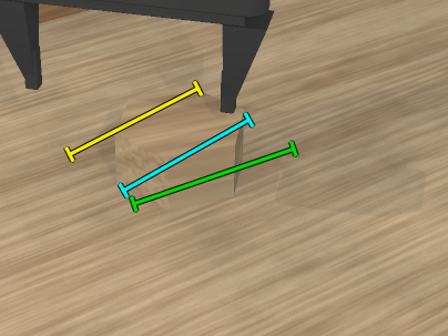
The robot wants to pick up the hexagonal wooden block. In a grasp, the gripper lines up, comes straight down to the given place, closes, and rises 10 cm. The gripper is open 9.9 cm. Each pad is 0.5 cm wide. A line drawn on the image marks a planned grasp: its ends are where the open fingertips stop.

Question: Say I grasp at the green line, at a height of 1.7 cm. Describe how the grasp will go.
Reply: It slips out as the fingers close.
